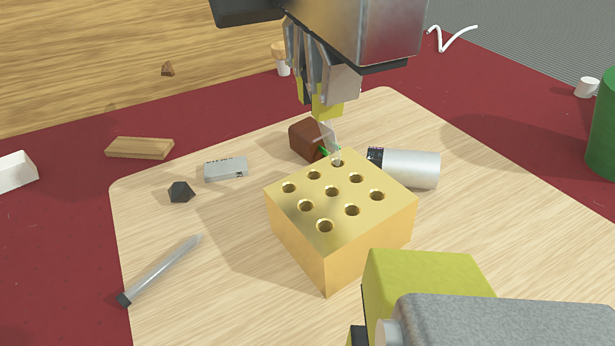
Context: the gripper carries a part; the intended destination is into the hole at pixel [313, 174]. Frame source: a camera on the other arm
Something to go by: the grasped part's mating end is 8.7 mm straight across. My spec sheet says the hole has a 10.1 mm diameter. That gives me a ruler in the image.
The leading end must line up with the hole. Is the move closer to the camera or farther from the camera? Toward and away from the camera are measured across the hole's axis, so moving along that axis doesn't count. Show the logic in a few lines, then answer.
Leading end at (337, 165), hole at (313, 174)
Gap along the axis ≈ 10.9 mm
Pushed straight in, it lands at (337, 176)
Its miss has a component of 3.2 px closer to the camera
Scale that way ≈ 0.9 px/mm
Offset = 3.2 / 0.9 = 3.6 mm
=> farther
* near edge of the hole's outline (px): (313, 179)
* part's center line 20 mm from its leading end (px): (330, 143)
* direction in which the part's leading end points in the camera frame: [0.28, 0.75, 0.60]
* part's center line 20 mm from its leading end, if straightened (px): (337, 143)
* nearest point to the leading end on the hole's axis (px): (312, 163)
